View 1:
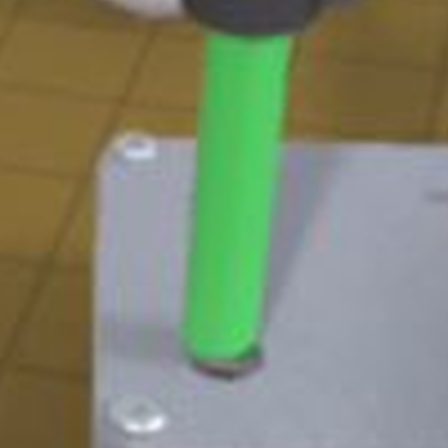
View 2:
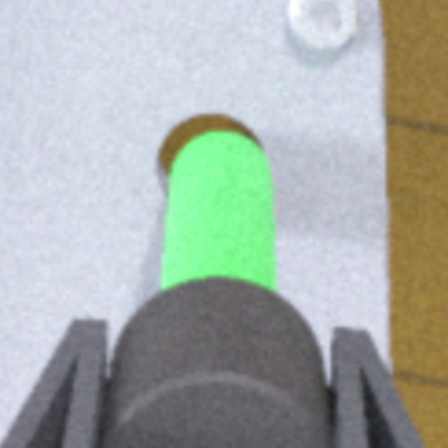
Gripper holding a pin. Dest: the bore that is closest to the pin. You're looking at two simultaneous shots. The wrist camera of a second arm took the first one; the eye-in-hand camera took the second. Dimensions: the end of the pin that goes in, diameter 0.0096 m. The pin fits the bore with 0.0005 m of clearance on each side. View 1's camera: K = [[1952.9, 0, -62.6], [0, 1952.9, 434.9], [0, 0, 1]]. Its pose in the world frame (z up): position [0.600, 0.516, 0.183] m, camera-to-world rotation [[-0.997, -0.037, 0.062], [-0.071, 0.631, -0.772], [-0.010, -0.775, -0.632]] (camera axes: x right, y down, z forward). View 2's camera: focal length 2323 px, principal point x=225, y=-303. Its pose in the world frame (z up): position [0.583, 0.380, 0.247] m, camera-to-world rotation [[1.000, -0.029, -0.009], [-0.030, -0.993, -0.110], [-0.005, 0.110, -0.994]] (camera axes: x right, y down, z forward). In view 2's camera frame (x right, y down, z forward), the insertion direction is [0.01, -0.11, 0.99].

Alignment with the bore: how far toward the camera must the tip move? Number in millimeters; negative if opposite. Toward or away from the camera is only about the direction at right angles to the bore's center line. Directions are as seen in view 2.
1
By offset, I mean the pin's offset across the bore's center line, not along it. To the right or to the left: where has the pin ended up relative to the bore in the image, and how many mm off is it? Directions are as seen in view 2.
To the right, 1 mm
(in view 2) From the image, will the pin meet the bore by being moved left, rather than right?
Yes
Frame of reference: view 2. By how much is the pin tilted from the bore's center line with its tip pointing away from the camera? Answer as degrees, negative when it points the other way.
0
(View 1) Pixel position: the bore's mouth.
x=224, y=355
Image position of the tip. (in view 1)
x=217, y=334
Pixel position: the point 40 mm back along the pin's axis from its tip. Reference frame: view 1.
x=245, y=57
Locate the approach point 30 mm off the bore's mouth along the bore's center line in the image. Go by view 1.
x=244, y=155
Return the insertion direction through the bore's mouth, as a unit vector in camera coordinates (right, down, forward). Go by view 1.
[0.01, 0.77, 0.63]
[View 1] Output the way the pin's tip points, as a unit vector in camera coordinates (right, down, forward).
[0.01, 0.77, 0.63]
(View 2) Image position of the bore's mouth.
x=211, y=166
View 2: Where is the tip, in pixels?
x=221, y=181
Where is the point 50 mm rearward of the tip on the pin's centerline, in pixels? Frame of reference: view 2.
x=217, y=397
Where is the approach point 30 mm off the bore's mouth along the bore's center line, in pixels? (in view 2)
x=206, y=278
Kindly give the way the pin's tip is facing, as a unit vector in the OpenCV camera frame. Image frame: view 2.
[0.01, -0.11, 0.99]
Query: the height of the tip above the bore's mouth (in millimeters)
3 mm
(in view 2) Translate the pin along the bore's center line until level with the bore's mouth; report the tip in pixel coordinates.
x=221, y=172
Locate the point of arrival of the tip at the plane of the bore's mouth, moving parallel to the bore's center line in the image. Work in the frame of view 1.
x=216, y=352
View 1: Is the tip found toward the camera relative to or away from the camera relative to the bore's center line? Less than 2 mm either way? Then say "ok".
ok
